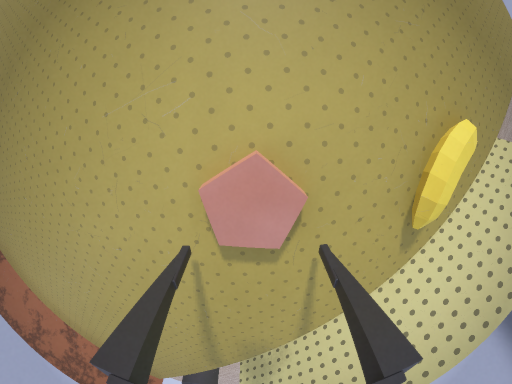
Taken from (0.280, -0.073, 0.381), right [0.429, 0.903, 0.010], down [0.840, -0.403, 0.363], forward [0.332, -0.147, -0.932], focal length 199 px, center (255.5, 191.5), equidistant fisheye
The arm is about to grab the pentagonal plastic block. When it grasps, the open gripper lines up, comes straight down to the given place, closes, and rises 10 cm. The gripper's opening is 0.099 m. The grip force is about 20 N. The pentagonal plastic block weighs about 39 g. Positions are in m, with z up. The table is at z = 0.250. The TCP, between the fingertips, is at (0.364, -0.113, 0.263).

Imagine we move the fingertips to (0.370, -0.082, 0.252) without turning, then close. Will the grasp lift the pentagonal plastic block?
No.

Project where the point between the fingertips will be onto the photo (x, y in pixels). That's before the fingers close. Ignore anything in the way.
(293, 233)

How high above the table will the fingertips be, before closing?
0.002 m

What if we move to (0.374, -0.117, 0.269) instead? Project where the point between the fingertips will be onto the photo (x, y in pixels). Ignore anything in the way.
(254, 266)

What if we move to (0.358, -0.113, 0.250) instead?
(251, 235)

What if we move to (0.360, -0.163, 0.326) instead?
(175, 332)

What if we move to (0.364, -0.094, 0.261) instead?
(278, 240)

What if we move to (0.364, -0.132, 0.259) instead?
(232, 256)

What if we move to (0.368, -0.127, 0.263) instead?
(240, 260)
